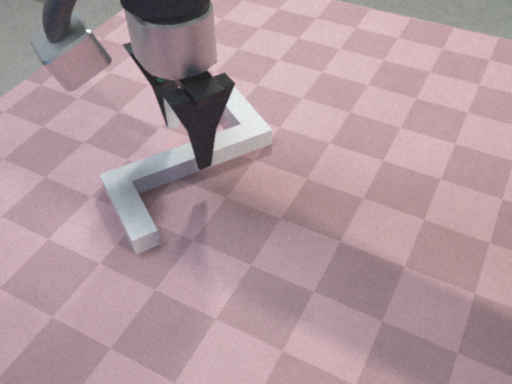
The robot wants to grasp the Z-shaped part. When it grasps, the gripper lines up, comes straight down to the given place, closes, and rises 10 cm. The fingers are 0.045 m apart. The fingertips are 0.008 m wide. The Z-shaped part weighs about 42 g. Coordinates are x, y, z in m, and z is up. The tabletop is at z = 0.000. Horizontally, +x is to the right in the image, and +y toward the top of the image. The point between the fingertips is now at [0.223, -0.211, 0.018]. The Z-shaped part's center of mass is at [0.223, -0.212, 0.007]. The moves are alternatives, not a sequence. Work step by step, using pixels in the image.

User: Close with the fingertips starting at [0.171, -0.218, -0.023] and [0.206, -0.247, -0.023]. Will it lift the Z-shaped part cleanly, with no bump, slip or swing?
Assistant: Open fingertips: [122, 194] and [165, 224]
Their height above the table: -0.023 m
Way in: a finger hits the table at [111, 175].
Answer: No.

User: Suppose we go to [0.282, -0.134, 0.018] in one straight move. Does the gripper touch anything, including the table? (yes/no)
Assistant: Path of the gripper's tip: [188, 146] to [271, 79]
Height above the table: 0.018 m to 0.018 m
Nothing is in the way.
Answer: no

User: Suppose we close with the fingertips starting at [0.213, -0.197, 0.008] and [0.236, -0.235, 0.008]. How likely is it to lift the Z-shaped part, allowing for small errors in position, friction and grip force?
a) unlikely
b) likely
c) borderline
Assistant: Open fingertips: [176, 143] and [206, 181]
Their height above the table: 0.008 m
Way in: clear.
The fingers overlap it by 0.006 m from their tips.
Width at the pads: 0.016 m
Once gripped, the pads press on it head-on.
Weight: about 42 g
Center of mass: [190, 158], 0.001 m horizontally from the middle of where it's gripped
The pads can hold that.
Answer: b

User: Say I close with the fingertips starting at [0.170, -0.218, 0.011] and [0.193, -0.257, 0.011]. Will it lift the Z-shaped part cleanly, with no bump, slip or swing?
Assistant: Open fingertips: [110, 161] and [135, 202]
Their height above the table: 0.011 m
Way in: a finger hits the Z-shaped part at [129, 203].
Answer: No

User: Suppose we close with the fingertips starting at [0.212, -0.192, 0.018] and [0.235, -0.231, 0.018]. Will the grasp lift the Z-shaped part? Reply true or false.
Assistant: Open fingertips: [174, 127] and [203, 165]
Their height above the table: 0.018 m
Way in: clear.
Between the pads: nothing. They close 0.004 m short of it.
Answer: false

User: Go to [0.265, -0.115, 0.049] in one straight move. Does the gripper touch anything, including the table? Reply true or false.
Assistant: Path of the gripper's tip: [188, 146] to [249, 30]
Height above the table: 0.018 m to 0.049 m
Nothing is in the way.
Answer: false
